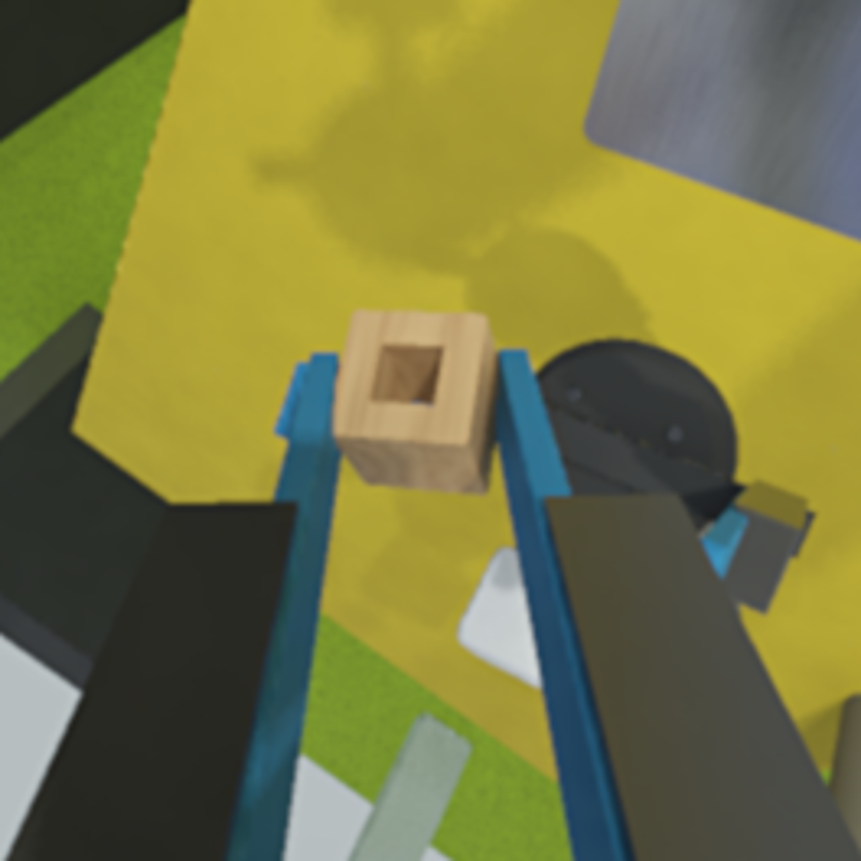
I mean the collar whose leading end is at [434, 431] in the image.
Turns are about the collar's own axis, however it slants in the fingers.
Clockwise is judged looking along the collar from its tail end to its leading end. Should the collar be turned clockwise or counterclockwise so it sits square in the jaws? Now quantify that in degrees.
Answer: 11 deg counterclockwise
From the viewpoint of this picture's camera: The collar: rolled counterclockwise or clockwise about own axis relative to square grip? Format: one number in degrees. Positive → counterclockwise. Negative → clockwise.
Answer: -11
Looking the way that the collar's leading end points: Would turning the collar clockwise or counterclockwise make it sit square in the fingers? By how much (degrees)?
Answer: 11 deg counterclockwise
